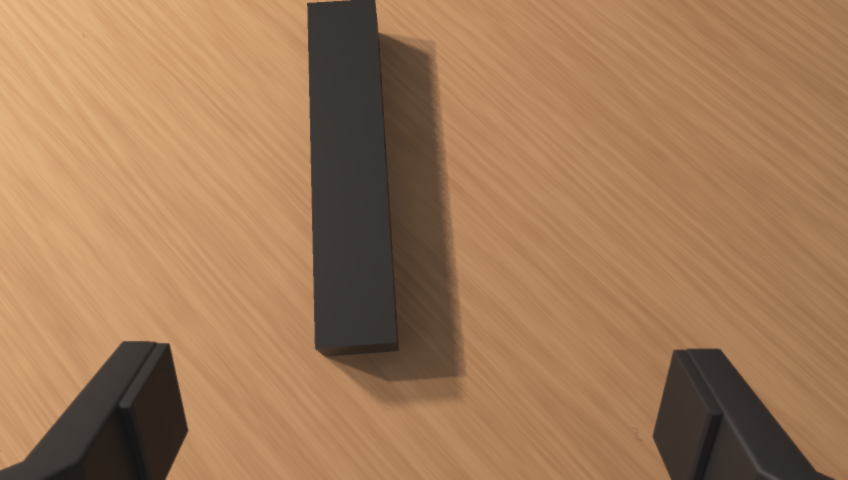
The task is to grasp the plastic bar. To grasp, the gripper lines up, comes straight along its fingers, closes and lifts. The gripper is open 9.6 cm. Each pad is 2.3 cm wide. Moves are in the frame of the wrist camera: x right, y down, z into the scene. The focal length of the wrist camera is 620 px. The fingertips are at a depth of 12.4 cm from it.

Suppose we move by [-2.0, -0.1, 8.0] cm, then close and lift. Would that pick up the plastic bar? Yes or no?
Yes

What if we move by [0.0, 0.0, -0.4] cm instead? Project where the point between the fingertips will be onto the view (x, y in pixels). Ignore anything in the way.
[421, 395]

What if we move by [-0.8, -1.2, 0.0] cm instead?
[380, 329]
